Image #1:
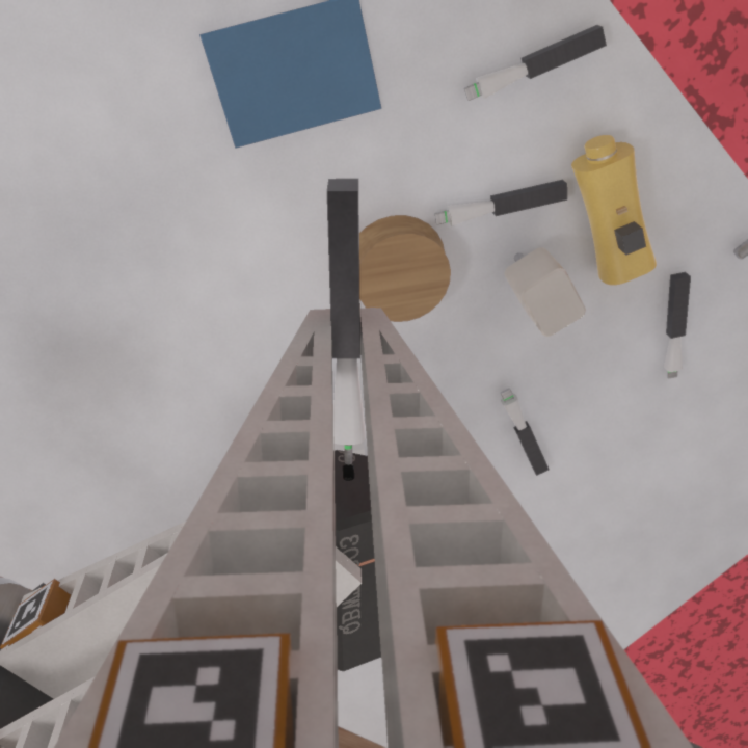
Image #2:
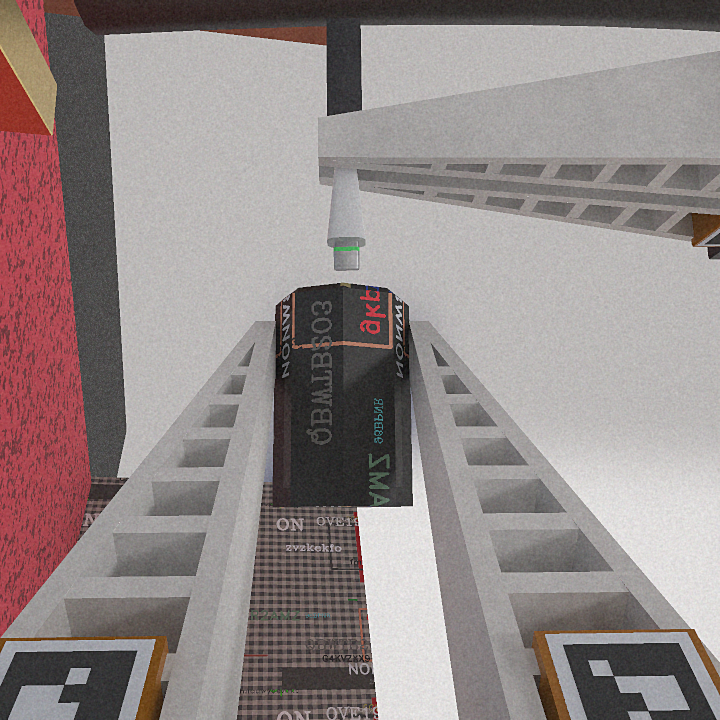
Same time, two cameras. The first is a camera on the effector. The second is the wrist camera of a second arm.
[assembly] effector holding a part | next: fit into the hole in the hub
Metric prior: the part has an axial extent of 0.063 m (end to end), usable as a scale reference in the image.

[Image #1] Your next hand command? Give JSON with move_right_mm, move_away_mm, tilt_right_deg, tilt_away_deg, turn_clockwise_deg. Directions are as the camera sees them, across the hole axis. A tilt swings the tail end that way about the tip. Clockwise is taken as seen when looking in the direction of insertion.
{"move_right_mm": -0.1, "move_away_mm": 5.2, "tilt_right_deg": 0, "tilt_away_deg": 0, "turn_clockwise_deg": -3}
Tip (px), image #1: (348, 457)
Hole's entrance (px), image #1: (348, 471)
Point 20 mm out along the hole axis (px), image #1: (346, 399)
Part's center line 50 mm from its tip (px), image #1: (344, 248)
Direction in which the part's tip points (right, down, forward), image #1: [0.00, 0.88, 0.48]
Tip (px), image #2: (346, 269)
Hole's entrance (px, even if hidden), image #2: (324, 302)
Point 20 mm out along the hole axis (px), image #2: (324, 219)
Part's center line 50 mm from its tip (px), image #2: (344, 73)
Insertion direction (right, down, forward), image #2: [0.01, 0.98, -0.20]
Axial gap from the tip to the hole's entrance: 7.9 mm
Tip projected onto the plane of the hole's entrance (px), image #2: (346, 302)
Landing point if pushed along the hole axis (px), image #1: (349, 485)
